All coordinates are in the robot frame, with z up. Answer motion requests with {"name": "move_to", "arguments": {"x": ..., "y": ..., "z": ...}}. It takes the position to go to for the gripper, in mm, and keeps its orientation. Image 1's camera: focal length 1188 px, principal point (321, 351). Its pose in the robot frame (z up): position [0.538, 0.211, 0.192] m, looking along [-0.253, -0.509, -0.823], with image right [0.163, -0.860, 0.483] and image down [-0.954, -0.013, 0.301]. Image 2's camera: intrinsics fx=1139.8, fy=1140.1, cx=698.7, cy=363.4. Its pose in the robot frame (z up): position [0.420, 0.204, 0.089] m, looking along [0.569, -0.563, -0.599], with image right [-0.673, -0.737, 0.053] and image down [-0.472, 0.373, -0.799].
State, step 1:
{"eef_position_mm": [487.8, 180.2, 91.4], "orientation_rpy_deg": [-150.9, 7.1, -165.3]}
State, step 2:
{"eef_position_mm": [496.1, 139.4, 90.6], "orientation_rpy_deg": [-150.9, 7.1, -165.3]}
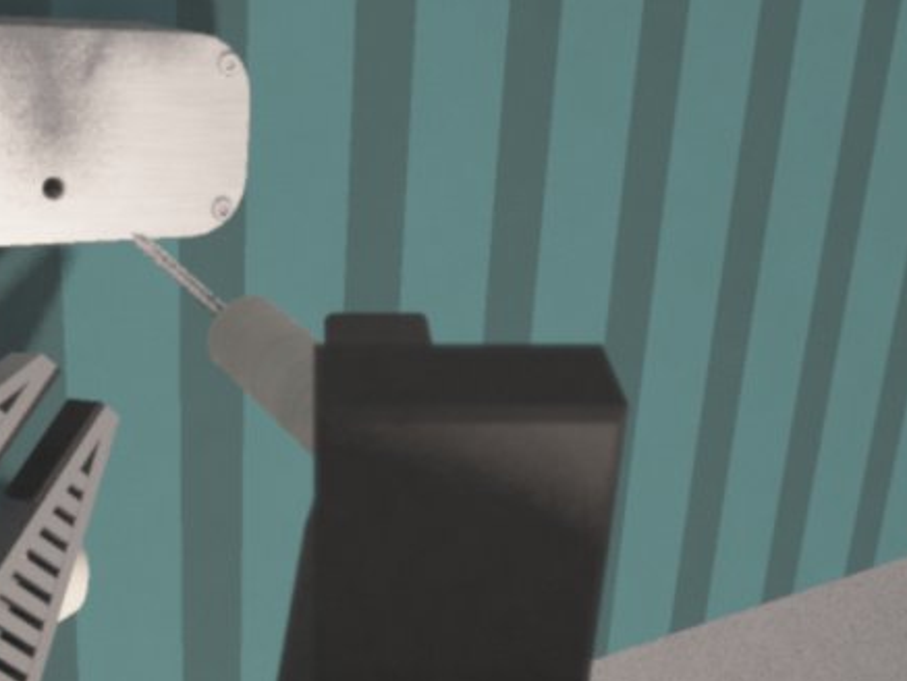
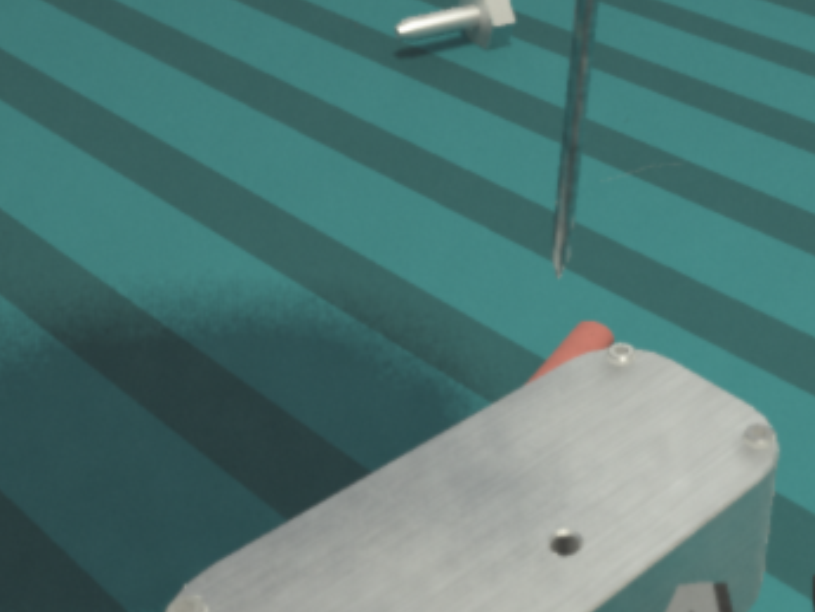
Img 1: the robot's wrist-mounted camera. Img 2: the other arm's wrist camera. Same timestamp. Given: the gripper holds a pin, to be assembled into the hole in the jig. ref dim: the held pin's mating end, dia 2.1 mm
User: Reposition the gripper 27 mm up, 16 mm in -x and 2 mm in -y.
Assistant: {"name": "move_to", "arguments": {"x": 480.1, "y": 137.4, "z": 117.6}}
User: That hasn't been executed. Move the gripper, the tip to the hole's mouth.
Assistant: {"name": "move_to", "arguments": {"x": 495.5, "y": 139.8, "z": 50.9}}
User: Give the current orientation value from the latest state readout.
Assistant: [-150.9, 7.1, -165.3]
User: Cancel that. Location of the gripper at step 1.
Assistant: [487.8, 180.2, 91.4]
